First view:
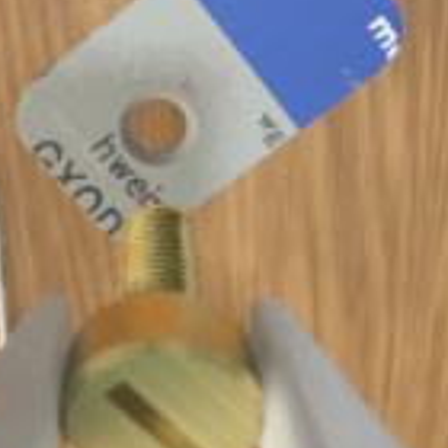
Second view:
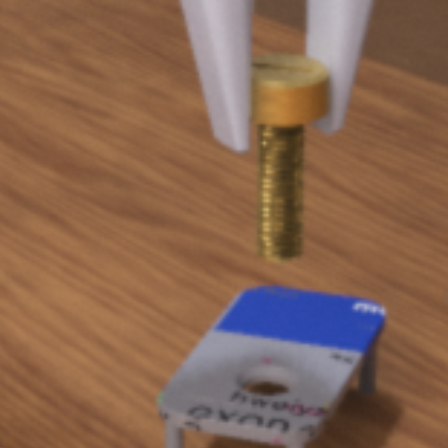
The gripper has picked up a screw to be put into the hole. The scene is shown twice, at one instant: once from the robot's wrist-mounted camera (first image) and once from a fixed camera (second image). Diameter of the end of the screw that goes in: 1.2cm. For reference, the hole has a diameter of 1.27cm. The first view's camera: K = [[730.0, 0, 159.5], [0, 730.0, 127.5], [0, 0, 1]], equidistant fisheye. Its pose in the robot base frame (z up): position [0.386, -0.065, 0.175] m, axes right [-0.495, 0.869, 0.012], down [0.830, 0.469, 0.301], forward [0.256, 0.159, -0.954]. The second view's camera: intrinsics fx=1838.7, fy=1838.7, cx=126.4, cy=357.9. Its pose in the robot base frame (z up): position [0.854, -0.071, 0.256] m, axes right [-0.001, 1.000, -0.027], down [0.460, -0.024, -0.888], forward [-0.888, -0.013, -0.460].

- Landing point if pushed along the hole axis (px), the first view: (156, 155)
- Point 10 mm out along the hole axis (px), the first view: (158, 144)
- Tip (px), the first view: (157, 234)
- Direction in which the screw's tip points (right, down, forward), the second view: [0.03, 0.89, 0.46]
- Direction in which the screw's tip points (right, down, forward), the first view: [-0.01, -0.30, 0.95]
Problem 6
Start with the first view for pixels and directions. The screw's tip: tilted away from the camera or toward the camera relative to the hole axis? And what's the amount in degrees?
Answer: 0 degrees
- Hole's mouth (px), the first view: (158, 129)
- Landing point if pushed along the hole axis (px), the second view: (278, 389)
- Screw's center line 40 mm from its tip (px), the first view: (160, 381)
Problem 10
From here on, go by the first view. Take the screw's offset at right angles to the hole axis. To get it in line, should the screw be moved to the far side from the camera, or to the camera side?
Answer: To the camera side, 6 mm.
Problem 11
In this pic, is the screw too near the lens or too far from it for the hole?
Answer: Too far
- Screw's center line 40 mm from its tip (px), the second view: (281, 102)
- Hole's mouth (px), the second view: (267, 380)
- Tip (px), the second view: (279, 253)
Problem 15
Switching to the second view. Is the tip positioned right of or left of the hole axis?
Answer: Right
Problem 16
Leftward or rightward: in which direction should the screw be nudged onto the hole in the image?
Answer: Leftward
